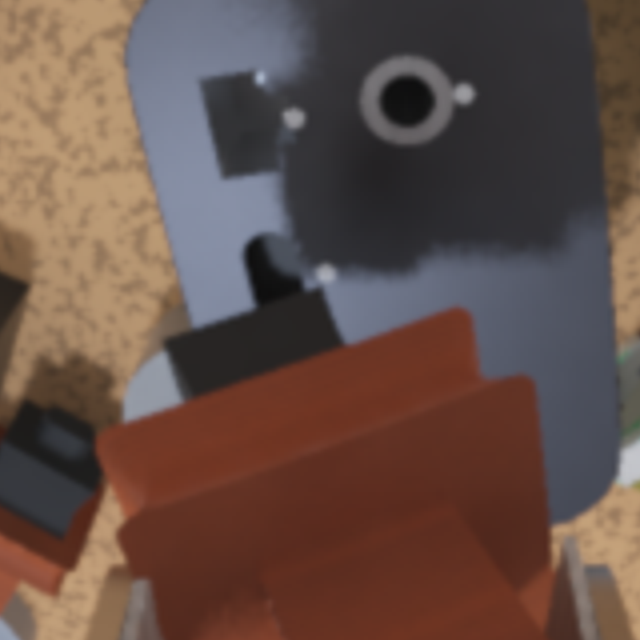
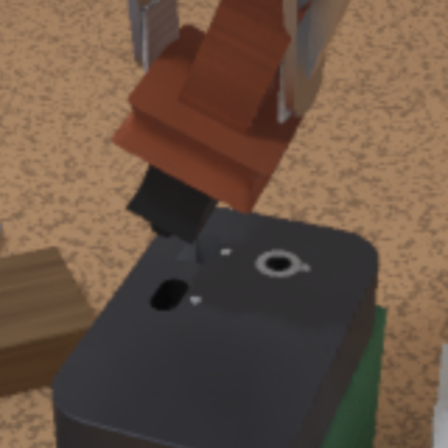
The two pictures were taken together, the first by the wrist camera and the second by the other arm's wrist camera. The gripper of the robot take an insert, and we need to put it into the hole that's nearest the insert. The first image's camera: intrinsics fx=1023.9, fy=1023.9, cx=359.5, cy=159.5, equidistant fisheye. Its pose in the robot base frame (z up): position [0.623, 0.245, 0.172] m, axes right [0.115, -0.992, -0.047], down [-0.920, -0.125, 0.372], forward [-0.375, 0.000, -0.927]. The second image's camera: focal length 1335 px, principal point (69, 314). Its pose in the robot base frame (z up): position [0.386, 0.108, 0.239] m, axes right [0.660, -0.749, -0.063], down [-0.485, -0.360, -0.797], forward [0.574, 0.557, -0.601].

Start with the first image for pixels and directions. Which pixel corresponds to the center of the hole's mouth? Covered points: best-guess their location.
(275, 278)

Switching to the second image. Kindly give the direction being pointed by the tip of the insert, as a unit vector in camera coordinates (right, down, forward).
[-0.27, 0.63, 0.73]

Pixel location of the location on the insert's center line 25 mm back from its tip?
(209, 130)

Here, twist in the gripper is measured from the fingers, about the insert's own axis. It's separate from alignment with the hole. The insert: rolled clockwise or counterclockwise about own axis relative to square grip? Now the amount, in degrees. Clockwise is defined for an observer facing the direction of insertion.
11.0 degrees counterclockwise

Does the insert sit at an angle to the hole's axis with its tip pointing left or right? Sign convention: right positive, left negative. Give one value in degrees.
-19.5

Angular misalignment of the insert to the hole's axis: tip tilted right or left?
Left

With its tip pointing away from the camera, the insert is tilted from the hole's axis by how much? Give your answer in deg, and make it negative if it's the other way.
11.5

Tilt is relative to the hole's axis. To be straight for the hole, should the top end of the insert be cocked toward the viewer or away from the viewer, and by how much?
Away from the viewer, 11.5°

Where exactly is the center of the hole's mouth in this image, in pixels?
(169, 294)

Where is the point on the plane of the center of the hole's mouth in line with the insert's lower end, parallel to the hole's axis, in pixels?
(169, 294)

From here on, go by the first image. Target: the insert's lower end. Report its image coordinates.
(251, 370)

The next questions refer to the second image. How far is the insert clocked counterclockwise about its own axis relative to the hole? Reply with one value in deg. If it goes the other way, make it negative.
1.1

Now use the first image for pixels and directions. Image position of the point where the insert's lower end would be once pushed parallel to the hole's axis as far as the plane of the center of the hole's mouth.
(275, 278)

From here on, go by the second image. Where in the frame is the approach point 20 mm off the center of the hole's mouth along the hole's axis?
(167, 215)

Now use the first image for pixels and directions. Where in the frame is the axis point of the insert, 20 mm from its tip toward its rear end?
(313, 492)

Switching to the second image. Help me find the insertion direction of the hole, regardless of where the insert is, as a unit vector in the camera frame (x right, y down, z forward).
[0.06, 0.80, 0.60]

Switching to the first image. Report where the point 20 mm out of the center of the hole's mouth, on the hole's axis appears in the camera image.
(250, 375)

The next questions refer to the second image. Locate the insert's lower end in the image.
(167, 219)
